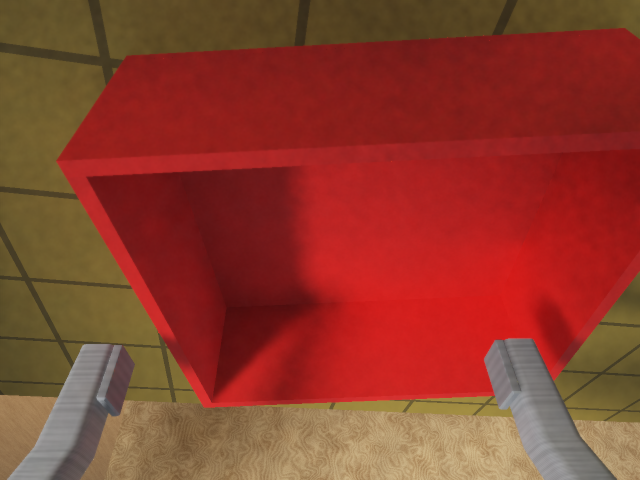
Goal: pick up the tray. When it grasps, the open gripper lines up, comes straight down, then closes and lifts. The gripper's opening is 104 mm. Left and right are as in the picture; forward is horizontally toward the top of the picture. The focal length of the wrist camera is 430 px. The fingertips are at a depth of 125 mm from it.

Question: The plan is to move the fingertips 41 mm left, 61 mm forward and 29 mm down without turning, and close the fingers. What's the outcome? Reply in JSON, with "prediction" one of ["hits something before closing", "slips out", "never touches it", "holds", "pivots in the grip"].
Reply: {"prediction": "hits something before closing"}
